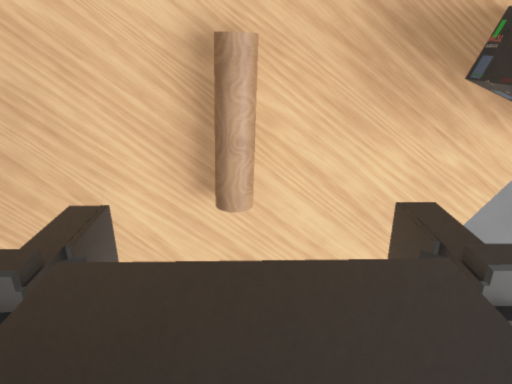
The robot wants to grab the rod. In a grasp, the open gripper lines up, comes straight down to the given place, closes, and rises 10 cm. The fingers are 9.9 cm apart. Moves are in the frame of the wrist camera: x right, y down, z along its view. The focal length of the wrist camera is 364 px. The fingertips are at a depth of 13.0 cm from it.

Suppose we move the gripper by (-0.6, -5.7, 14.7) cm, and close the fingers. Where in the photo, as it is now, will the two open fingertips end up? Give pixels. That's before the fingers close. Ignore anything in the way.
(181, 136) and (311, 135)

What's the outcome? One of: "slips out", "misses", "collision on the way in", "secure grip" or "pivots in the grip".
secure grip

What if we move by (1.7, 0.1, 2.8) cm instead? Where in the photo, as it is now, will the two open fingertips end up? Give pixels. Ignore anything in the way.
(179, 227) and (406, 225)

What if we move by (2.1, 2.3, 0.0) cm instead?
(172, 298) and (448, 294)
